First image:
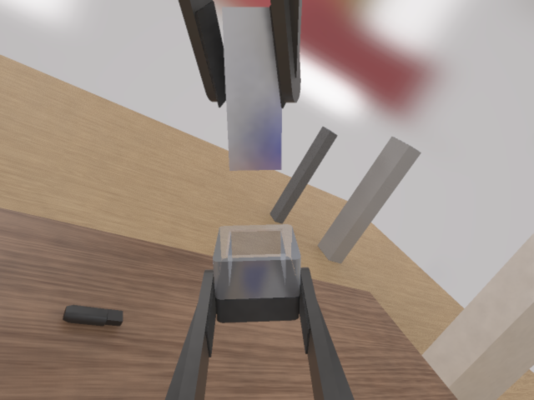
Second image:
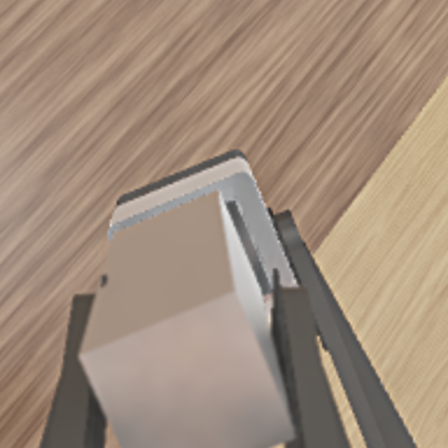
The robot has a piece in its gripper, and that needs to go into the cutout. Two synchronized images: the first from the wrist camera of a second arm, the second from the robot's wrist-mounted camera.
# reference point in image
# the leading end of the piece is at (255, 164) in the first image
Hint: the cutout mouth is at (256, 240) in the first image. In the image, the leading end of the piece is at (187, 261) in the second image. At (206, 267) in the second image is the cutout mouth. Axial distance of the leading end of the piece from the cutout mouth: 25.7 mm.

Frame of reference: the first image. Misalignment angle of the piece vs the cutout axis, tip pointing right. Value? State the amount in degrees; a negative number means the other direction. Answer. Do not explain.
0
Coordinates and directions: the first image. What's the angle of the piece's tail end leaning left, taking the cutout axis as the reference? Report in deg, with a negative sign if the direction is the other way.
0
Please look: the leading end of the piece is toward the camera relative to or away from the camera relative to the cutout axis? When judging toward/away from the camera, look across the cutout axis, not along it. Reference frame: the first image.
away
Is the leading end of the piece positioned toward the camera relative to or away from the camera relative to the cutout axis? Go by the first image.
away
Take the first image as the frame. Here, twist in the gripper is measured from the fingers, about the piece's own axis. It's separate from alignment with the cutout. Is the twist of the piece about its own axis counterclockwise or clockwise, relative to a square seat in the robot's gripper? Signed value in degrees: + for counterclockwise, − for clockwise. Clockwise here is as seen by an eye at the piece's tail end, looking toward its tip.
21
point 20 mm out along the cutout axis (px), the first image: (255, 187)
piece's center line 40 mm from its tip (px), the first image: (252, 42)
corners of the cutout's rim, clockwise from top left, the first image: (230, 230), (280, 229), (285, 252), (227, 254)
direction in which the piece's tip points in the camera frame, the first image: [0.01, 0.95, 0.33]
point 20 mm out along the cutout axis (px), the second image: (209, 304)
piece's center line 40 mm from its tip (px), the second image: (189, 365)
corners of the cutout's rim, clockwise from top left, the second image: (137, 241), (234, 200), (273, 294), (178, 333)
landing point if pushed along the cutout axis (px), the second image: (187, 220)
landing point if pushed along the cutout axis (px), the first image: (256, 229)
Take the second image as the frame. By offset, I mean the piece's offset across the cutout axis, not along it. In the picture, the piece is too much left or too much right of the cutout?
Too much left
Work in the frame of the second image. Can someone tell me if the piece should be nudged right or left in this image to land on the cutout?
It should be nudged right.
